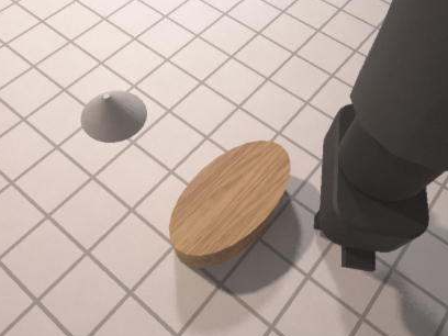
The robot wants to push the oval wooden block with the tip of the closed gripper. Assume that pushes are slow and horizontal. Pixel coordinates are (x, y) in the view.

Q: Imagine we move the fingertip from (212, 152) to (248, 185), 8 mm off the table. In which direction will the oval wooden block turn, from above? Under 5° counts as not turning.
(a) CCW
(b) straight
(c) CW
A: c
